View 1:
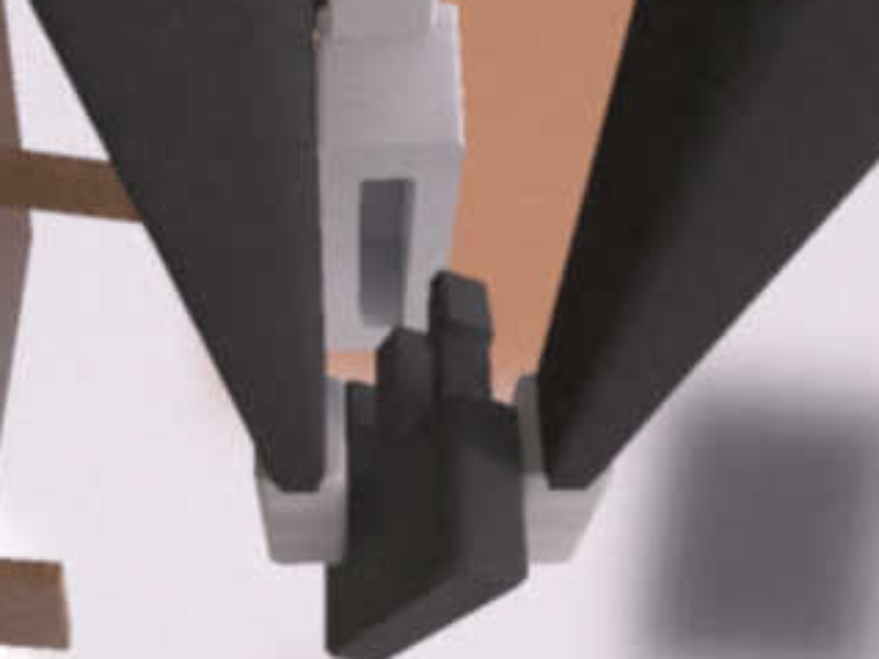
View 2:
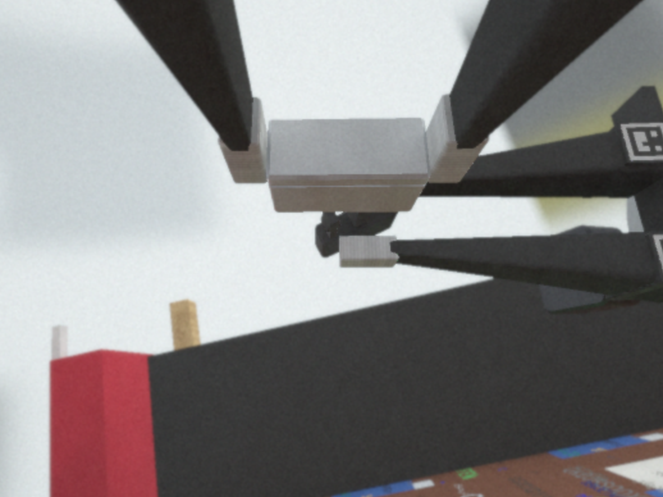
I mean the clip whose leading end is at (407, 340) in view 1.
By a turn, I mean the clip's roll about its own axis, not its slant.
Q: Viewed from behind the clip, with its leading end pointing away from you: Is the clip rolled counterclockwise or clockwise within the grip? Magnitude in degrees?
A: clockwise, 25.5°
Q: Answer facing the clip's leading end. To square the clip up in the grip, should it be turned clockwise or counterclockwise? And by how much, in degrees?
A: clockwise, 25.5°
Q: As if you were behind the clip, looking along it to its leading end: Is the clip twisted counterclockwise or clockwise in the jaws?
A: clockwise
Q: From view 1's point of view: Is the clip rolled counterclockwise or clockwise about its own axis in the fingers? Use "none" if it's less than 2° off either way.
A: clockwise
